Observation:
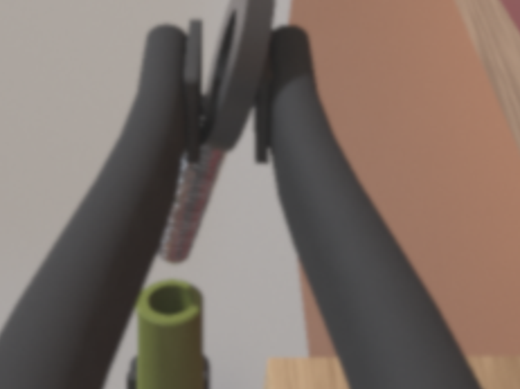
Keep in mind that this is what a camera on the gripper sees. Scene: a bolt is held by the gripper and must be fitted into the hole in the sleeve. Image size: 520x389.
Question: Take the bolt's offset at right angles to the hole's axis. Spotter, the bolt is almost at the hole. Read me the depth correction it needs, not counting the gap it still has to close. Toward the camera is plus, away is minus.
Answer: +3.1 mm
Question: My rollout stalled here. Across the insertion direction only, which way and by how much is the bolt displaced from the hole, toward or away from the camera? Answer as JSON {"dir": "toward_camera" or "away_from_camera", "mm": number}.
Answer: {"dir": "away_from_camera", "mm": 3.1}
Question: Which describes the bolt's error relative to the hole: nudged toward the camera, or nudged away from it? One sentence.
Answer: It's nudged away from the camera.
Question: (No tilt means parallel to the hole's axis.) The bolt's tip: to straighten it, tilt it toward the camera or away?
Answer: Toward, by 14°.
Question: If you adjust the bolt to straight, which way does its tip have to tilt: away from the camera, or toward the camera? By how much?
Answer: Toward the camera, 14 degrees
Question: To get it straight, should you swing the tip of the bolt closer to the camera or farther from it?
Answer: closer
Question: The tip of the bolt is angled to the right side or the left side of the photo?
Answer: It is angled to the left side.
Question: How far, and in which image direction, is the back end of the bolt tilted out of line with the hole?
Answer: 15° to the right
